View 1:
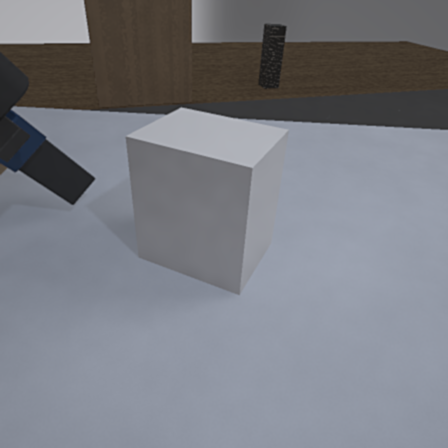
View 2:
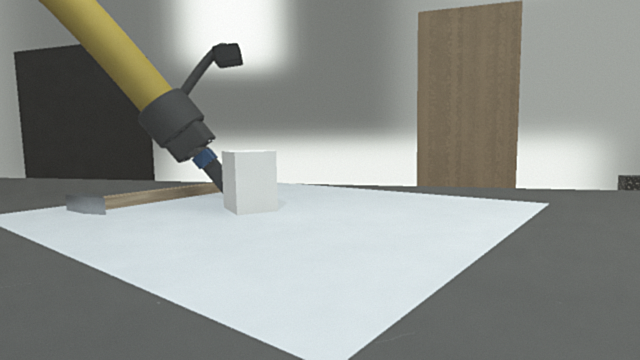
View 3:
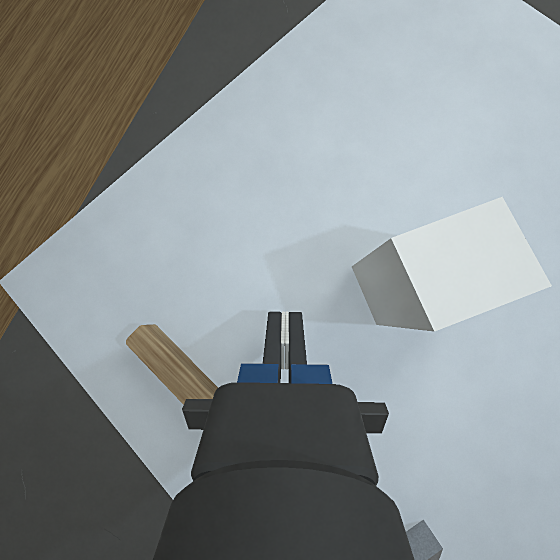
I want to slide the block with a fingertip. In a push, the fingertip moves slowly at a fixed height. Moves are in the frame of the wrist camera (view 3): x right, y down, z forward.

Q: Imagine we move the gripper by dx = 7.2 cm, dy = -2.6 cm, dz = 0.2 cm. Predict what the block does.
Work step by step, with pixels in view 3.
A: The push goes from (285, 324) to (383, 287).
In view 3, it goes mostly right.
The center of mass is at (426, 273). Projected to the push's height, it's at (409, 278).
The push's line passes through the center of mass.
Pushing right, through the center of mass, slides it with almost no turn.
Answer: It slides along with almost no turn.

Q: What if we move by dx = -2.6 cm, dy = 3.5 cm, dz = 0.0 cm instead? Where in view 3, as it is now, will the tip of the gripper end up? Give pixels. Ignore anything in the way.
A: (249, 372)
